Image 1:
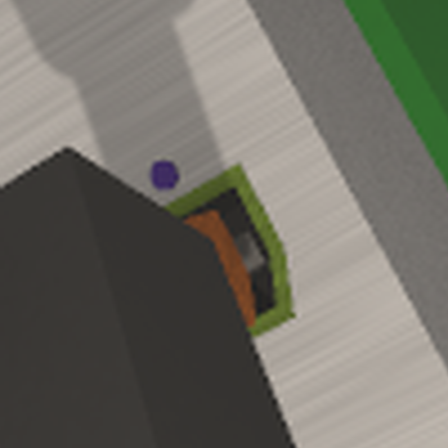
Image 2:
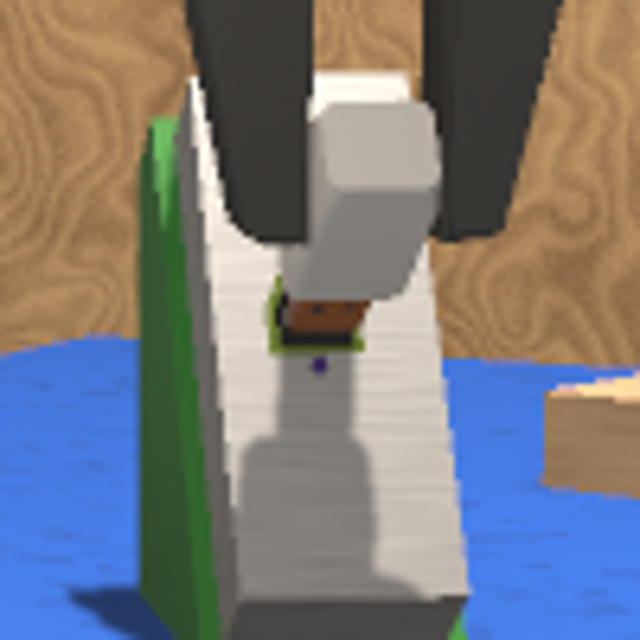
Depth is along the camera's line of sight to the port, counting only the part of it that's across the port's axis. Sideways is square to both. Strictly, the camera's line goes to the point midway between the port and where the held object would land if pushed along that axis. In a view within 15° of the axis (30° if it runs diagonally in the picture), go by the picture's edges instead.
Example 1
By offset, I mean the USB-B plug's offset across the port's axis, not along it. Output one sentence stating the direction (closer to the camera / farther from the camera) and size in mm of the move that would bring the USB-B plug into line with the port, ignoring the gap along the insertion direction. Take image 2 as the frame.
Move it 1.0 mm closer to the camera.
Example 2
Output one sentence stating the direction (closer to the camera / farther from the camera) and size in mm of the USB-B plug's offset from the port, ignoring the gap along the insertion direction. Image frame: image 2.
The USB-B plug is 1.0 mm farther from the camera.
